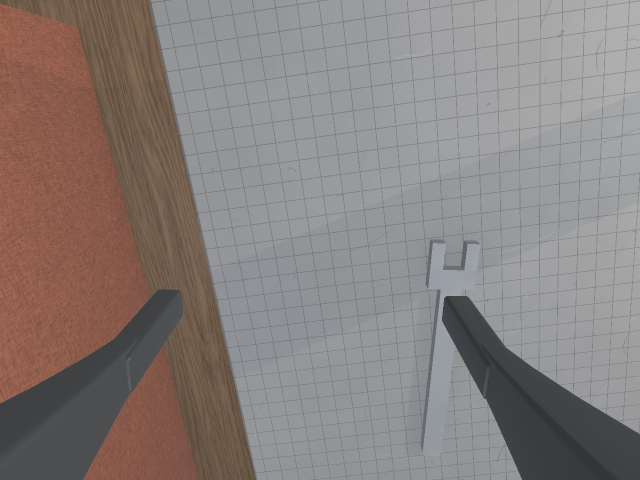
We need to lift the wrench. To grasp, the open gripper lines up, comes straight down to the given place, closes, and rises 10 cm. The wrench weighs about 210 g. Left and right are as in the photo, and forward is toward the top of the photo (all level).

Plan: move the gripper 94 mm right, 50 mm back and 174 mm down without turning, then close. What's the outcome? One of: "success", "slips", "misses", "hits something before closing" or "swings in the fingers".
success
